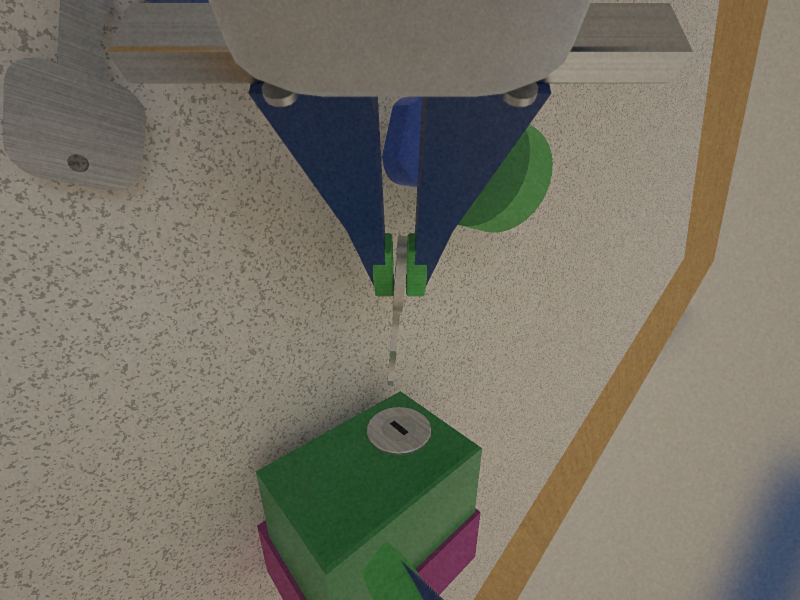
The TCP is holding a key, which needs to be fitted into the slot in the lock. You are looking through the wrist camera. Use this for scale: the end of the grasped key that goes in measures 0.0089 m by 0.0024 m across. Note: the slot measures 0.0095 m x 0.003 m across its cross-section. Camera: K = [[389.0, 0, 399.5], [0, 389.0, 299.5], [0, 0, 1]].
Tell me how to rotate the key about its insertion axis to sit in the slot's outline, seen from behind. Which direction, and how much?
Counterclockwise, 42 degrees

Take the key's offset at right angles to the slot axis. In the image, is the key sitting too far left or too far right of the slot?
Left

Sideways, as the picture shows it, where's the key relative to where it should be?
Too far left

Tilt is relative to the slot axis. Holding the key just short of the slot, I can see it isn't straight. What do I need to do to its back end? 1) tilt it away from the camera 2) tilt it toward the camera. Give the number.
2

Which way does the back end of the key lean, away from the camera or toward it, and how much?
Away from the camera, 4 degrees.

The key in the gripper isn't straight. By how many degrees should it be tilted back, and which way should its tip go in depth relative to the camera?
4°, tip away from the camera

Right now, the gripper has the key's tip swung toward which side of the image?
Left

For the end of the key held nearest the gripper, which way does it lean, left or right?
right

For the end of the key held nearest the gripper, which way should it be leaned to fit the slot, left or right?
left
